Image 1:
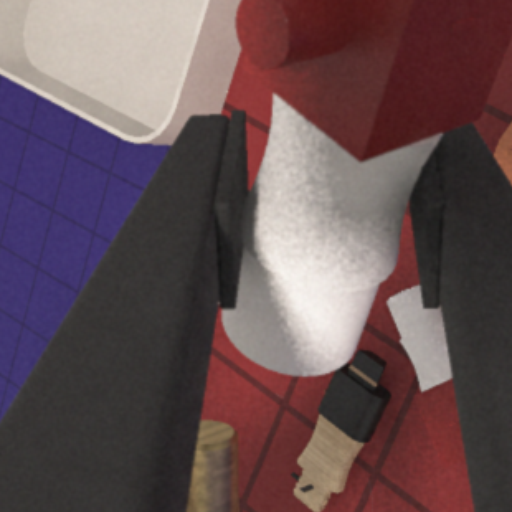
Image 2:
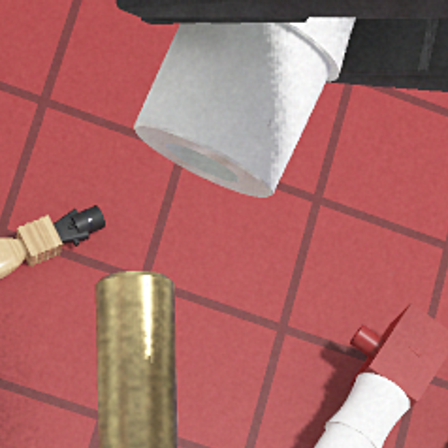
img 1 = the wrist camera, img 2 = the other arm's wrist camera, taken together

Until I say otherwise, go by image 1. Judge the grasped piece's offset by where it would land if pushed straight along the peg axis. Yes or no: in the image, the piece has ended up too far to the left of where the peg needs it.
No
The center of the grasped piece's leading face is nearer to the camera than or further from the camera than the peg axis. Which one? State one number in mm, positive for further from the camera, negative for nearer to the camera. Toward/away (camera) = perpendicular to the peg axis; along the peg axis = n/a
-1.4
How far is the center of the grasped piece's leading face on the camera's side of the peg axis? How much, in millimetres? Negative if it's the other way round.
1.4
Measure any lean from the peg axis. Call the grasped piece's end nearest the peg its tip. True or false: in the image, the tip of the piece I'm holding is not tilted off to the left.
False
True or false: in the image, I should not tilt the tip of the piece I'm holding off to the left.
True
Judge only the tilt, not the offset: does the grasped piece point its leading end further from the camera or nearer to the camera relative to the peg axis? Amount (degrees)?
25 degrees further
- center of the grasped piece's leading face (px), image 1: (289, 325)
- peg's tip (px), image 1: (205, 432)
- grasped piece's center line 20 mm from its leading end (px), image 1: (328, 203)
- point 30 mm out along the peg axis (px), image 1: (206, 207)
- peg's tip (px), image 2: (134, 279)
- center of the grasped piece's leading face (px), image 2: (202, 162)
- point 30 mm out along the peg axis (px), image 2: (128, 5)
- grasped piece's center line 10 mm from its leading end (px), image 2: (240, 81)
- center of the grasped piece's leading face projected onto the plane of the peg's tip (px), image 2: (205, 292)
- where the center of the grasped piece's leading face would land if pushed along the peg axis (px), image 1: (288, 436)
